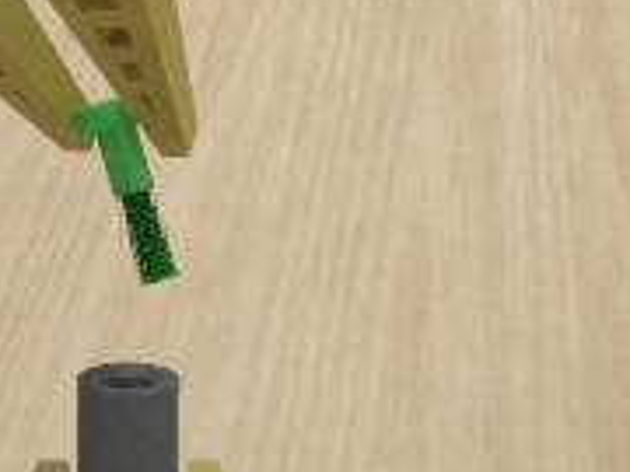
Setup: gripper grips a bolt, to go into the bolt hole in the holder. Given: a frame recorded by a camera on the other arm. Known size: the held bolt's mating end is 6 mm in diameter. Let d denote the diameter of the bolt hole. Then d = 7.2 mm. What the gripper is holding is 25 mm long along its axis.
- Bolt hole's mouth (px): (128, 377)
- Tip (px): (160, 280)
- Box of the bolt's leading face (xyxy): [139, 273, 180, 286]
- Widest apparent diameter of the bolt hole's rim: 54 px
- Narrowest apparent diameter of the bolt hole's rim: 17 px
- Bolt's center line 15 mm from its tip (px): (128, 173)
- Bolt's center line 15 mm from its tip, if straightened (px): (160, 169)
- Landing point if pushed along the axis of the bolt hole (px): (160, 364)
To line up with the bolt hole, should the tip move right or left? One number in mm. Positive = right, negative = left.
-4.3
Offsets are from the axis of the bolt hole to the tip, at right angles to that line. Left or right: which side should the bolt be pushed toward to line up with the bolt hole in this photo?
left
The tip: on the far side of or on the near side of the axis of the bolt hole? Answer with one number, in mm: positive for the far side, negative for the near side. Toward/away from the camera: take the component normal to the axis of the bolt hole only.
5.8
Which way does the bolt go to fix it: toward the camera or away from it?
Toward the camera, 5.8 mm.
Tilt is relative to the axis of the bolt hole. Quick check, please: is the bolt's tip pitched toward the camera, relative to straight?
Yes
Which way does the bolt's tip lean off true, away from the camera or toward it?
Toward
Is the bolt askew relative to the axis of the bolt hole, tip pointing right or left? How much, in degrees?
17° right
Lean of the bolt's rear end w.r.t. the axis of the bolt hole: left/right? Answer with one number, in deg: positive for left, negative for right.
17
